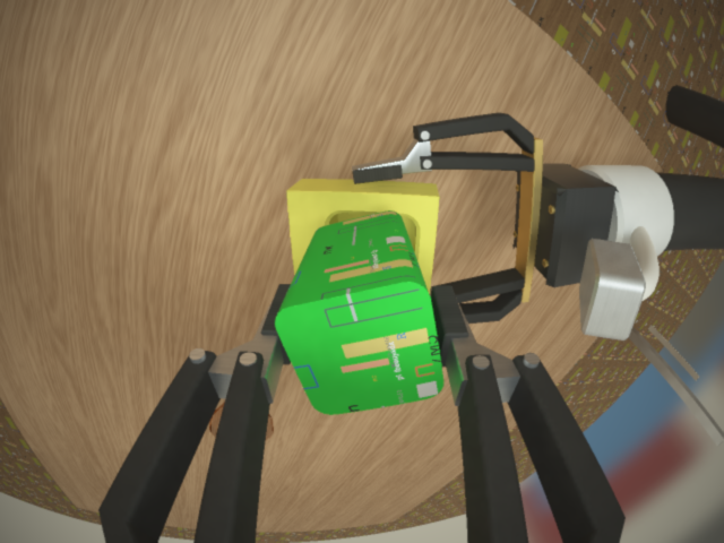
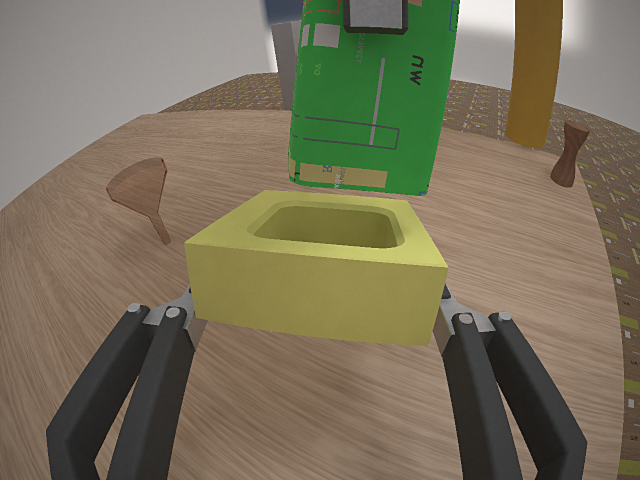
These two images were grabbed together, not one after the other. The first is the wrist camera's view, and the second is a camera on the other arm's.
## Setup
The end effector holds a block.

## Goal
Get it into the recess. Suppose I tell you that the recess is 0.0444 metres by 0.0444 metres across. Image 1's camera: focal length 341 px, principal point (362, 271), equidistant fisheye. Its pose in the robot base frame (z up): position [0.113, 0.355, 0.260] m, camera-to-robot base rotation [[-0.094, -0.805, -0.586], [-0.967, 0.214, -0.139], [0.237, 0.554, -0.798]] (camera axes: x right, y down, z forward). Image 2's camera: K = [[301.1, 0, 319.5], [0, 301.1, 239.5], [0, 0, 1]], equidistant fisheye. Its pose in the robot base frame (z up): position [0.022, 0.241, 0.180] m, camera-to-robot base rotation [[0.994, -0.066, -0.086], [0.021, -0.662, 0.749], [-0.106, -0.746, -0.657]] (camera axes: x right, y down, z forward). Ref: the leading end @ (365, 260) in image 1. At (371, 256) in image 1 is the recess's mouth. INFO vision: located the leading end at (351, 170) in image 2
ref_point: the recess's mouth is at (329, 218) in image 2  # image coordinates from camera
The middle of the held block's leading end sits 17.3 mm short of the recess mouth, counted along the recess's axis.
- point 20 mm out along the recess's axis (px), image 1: (366, 275)
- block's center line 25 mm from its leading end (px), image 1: (365, 284)
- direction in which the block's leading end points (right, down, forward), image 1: [0.01, -0.41, 0.91]
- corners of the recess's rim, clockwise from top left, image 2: (245, 234), (283, 200), (388, 208), (401, 247)
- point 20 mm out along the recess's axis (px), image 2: (332, 161)
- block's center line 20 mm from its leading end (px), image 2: (359, 111)
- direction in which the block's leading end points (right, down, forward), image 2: [-0.11, 0.88, 0.47]
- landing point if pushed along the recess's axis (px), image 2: (347, 219)
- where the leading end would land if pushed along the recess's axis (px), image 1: (370, 245)
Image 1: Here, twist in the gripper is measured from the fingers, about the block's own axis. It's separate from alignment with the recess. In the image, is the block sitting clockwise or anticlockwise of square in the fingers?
anticlockwise
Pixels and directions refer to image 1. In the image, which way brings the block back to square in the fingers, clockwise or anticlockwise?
clockwise
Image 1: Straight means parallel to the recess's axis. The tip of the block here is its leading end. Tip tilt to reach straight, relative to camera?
6° toward the camera.
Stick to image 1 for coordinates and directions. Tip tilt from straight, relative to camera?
6° away from the camera.
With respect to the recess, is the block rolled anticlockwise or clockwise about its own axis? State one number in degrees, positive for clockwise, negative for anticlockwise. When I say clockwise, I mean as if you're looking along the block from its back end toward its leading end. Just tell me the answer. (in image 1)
-15
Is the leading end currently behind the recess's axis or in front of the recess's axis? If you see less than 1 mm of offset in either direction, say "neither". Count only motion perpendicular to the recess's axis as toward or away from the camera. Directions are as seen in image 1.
in front
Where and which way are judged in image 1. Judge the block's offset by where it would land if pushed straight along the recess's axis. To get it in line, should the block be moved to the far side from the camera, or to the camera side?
To the far side from the camera, 5.9 mm.
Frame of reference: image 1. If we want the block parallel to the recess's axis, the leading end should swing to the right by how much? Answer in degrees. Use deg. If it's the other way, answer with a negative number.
6
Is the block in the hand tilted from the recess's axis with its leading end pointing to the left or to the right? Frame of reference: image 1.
left
